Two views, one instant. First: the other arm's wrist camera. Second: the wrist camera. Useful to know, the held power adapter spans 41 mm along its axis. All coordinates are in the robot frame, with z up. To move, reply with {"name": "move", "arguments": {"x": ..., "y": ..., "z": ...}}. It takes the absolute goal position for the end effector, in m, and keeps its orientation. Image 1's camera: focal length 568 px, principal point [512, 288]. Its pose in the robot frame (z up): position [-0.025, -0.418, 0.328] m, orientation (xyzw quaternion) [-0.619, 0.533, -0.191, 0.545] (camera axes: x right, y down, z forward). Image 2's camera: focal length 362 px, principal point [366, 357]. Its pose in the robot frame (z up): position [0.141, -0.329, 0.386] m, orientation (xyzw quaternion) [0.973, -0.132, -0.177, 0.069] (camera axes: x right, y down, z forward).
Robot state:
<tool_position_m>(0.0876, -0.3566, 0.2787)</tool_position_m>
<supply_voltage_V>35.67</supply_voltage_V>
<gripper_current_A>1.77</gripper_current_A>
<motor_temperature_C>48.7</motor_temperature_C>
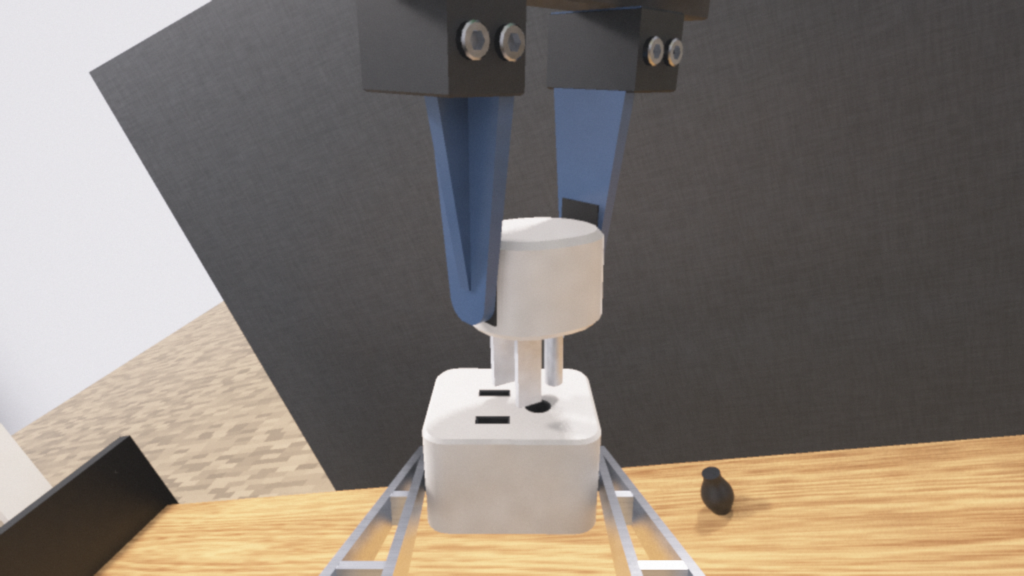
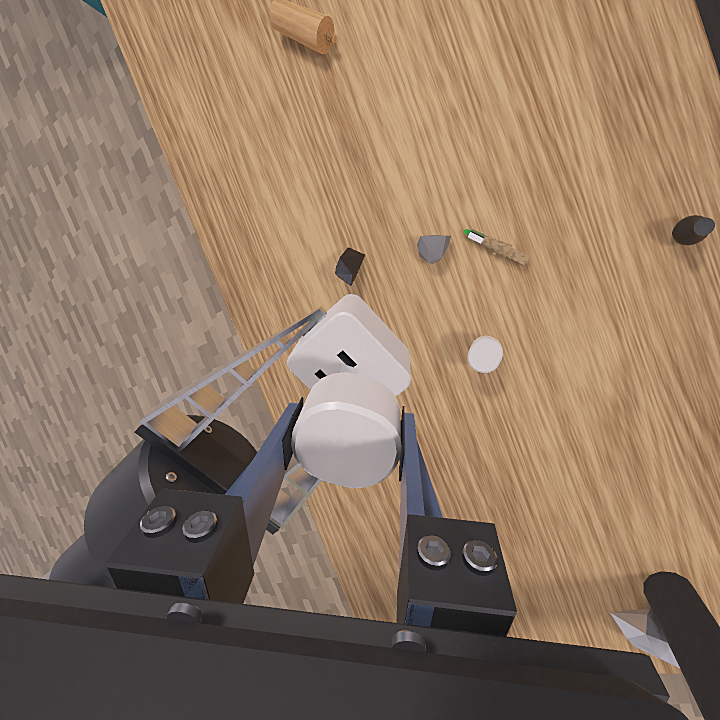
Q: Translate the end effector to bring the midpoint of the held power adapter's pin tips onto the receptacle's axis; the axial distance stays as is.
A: {"name": "move", "arguments": {"x": 0.0829, "y": -0.3535, "z": 0.2805}}
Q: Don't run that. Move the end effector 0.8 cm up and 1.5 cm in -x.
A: {"name": "move", "arguments": {"x": 0.0726, "y": -0.3566, "z": 0.2867}}
